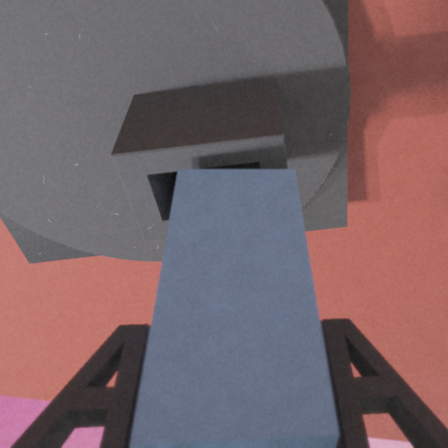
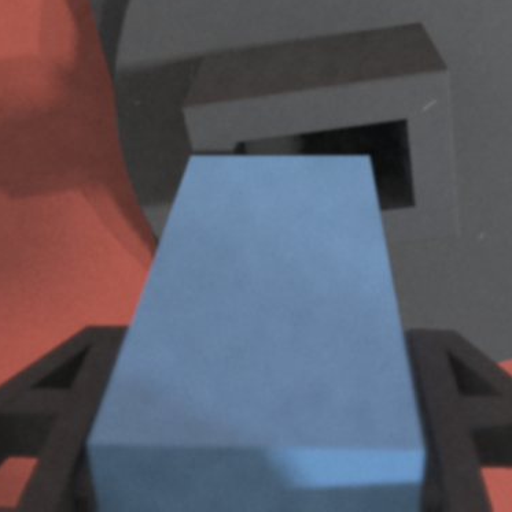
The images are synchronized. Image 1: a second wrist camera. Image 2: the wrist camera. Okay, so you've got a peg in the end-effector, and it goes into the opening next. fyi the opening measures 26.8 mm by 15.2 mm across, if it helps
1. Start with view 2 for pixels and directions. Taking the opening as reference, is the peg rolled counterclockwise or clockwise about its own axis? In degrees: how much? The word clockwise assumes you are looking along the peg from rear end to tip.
Clockwise, 8°

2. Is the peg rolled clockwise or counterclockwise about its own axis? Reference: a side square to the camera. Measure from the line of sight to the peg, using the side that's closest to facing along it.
Counterclockwise

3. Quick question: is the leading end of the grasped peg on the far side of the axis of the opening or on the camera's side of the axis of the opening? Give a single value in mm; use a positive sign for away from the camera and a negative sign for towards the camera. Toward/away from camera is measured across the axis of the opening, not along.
3
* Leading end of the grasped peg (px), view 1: (237, 194)
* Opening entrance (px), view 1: (208, 192)
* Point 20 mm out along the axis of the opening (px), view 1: (204, 253)
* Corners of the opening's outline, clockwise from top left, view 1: (146, 174), (259, 161), (266, 208), (162, 220)
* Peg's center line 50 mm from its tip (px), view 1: (236, 410)
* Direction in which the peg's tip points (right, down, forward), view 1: [-0.07, -0.60, 0.80]
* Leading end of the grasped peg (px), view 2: (280, 200)
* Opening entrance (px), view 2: (325, 175)
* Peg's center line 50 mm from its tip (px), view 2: (261, 447)
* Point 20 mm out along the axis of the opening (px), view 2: (328, 239)
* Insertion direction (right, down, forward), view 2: [0.04, -0.44, 0.90]
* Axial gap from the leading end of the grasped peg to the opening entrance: 4 mm
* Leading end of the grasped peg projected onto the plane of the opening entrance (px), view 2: (280, 190)
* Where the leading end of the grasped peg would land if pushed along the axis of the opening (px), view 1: (237, 184)

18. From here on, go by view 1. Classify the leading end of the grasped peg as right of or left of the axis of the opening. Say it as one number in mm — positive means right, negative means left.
7

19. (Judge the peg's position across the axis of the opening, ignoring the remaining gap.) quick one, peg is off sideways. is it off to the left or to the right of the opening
to the right
